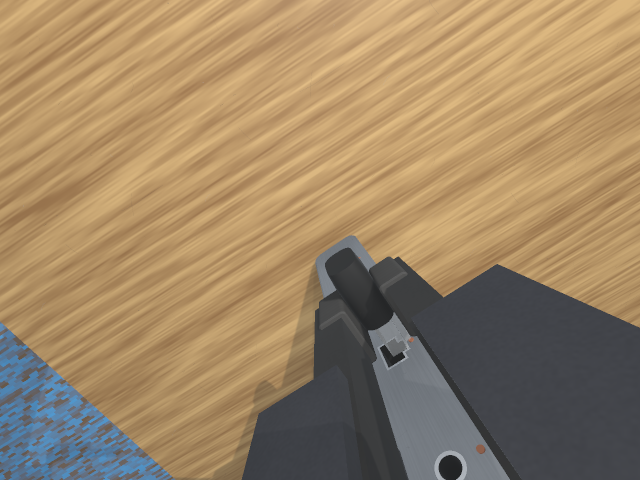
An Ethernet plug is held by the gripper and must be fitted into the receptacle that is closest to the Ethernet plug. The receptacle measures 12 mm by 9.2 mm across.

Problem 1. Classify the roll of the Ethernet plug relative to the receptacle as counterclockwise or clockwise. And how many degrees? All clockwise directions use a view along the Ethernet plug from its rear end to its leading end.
Clockwise, 0.6°
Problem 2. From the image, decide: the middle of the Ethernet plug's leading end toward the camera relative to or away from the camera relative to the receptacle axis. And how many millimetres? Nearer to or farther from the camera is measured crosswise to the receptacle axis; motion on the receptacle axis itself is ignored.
Away, 0.2 mm
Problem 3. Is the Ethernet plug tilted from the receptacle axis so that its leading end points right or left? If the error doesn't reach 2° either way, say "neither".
neither
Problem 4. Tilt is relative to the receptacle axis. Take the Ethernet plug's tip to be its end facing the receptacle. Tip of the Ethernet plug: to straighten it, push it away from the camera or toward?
Toward
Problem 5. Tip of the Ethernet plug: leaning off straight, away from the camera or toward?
Away
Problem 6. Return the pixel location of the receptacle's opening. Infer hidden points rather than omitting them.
[391, 352]
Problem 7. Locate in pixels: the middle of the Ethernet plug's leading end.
[396, 342]
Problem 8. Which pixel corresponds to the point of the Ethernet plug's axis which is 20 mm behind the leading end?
[369, 303]
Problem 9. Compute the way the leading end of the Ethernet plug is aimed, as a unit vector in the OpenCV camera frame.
[0.55, 0.78, 0.32]
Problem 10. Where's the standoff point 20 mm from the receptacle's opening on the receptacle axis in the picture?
[363, 313]
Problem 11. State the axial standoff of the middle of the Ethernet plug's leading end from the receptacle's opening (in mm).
2.3 mm
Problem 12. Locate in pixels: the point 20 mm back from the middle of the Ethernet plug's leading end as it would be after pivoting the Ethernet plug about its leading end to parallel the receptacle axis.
[368, 303]
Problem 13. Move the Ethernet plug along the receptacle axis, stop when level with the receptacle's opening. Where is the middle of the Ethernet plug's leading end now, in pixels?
[399, 346]
